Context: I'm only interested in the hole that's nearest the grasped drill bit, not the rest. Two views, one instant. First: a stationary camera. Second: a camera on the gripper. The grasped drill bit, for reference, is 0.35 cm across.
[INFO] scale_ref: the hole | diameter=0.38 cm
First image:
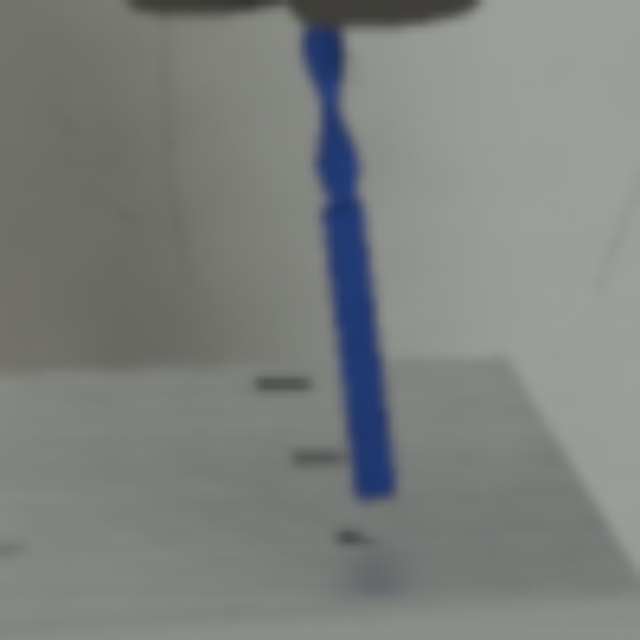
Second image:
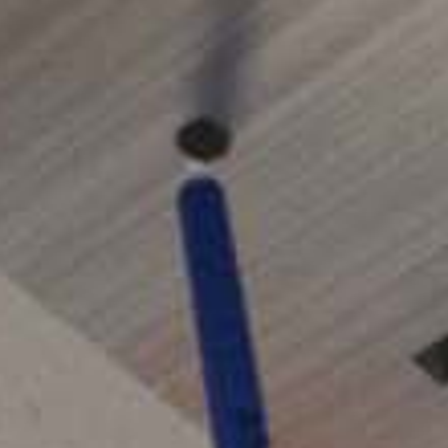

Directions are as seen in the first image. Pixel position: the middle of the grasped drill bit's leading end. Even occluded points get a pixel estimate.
(376,497)
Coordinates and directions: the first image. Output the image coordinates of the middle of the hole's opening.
(357,537)
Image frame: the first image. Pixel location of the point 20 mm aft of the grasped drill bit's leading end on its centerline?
(346,239)
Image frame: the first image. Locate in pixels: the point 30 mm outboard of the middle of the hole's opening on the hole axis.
(359,148)
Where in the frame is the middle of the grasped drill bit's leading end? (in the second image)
(200,193)
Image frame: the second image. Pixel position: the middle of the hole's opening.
(203,144)
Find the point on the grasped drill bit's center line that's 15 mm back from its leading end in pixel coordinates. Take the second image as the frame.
(224,336)
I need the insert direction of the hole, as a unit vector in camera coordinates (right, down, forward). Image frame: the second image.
[0.03, -0.58, 0.81]
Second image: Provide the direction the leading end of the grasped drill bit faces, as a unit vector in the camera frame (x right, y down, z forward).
[-0.11, -0.56, 0.82]
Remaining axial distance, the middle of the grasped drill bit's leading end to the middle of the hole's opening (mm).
2.7 mm
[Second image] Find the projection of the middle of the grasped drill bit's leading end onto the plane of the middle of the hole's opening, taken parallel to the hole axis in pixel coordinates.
(201,170)
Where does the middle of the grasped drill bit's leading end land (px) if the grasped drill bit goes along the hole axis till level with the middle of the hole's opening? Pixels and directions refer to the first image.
(376,531)
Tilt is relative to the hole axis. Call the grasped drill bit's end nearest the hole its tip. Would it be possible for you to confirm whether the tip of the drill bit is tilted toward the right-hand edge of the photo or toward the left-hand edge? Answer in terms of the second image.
It is tilted toward the left-hand edge.
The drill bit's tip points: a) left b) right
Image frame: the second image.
a
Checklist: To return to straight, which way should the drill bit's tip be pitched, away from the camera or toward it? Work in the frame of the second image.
The tip should be pitched 2° toward the camera.
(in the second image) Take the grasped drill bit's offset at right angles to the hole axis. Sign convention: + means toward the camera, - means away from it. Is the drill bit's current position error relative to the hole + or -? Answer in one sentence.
The error is -.
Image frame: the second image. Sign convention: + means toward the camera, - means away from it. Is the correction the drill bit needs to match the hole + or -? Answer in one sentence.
The correction is +.
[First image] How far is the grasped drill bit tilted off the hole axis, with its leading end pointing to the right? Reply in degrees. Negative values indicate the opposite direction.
+7
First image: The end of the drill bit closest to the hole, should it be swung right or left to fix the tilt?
It should be swung left.
